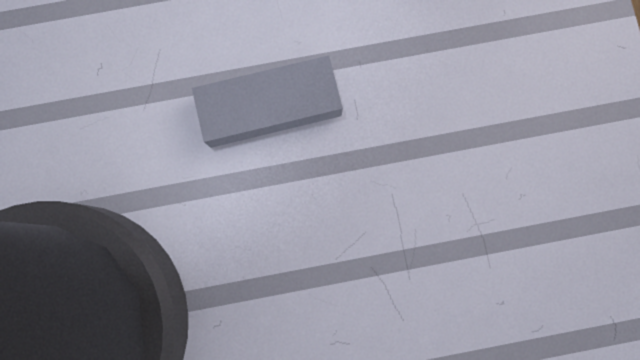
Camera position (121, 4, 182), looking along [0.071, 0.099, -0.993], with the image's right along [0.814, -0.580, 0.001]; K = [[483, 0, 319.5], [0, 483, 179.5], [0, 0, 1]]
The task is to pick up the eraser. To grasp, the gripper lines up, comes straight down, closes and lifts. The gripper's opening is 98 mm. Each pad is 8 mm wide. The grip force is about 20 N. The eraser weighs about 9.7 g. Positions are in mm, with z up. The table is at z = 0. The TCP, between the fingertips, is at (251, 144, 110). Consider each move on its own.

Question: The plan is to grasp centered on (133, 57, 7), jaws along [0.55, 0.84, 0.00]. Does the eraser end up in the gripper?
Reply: Yes

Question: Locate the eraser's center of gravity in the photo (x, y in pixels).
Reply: (268, 102)

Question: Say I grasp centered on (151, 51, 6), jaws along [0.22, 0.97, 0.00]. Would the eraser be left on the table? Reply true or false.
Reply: false

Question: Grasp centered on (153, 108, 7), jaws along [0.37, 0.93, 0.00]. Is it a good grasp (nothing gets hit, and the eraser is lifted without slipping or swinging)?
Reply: No.

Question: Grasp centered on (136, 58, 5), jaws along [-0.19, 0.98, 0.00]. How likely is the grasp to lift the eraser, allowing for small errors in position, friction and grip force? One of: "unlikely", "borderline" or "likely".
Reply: likely

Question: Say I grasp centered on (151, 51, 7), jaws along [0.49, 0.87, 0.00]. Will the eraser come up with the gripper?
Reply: Yes

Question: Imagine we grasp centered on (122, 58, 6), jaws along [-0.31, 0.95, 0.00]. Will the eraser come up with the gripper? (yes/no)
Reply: yes

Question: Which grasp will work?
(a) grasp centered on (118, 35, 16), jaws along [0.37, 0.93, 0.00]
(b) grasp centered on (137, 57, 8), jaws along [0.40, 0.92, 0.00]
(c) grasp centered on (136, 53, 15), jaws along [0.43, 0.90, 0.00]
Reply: (b)
